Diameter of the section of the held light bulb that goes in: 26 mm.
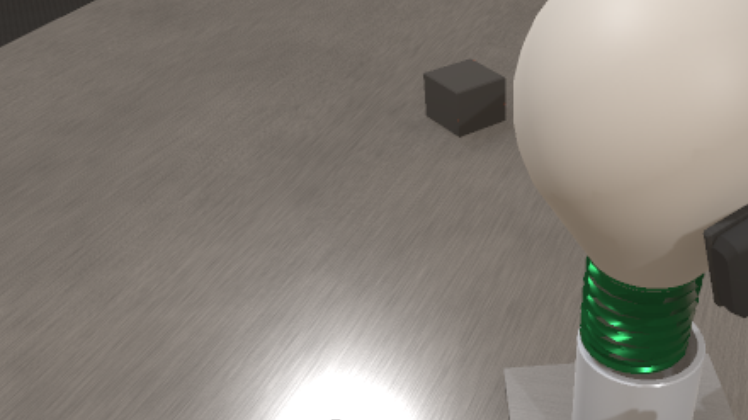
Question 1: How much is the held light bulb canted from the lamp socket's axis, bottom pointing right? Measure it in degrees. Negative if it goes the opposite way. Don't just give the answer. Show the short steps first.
Bottom at x=632, y=337
50 mm back along its center line: x=663, y=151
If it were straight, that would be at x=655, y=148
The difference has a component of 8.0 px right
At about 5.15 px/mm, that's 8.0 / 5.15 = 1.6 mm
Its tail end leans asin(1.6 / 50) = 2° that way, so its bottom points left
Answer: -2

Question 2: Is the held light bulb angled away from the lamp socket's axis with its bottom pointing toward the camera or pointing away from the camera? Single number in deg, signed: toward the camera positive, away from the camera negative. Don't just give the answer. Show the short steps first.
If it were straight, the held light bulb would be seen about 48° from end-on
It's seen about 47° from end-on
Its tail end leans 48 - 47 = 1° toward the camera, so its bottom points away from the camera
Answer: -1

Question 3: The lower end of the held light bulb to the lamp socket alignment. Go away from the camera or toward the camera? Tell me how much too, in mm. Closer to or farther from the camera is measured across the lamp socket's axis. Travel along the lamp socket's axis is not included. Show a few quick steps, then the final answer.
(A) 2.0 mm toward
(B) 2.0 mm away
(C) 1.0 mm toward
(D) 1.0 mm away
Bottom at x=632, y=337, lamp socket at x=641, y=339
Gap along the axis ≈ 2.2 mm
Pushed straight in, it lands at x=632, y=344
Its miss has a component of 5.7 px toward the camera
Scale that way ≈ 2.86 px/mm
Offset = 5.7 / 2.86 = 2.0 mm
Answer: B
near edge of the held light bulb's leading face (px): x=628, y=373
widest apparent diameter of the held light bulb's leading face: 102 px
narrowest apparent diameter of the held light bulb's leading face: 69 px
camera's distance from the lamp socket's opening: 20.1 cm
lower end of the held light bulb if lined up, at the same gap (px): x=642, y=332
